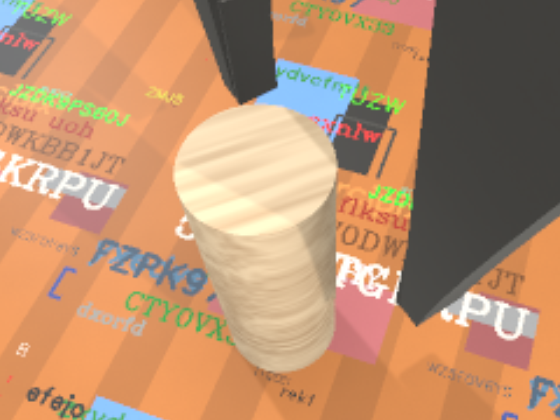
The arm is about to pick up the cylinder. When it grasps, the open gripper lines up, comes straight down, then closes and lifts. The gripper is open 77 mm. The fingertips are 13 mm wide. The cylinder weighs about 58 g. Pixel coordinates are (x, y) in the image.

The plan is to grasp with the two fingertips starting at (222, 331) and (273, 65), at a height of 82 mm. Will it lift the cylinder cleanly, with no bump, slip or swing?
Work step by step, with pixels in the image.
Way in: clear.
The fingers overlap it by 9 mm from their tips.
Width at the pads: 36 mm
Once gripped, the pads press on it head-on.
Weight: about 58 g
Center of mass: (272, 261), 2 mm horizontally from the middle of where it's gripped
The pads can hold that.
Answer: Yes
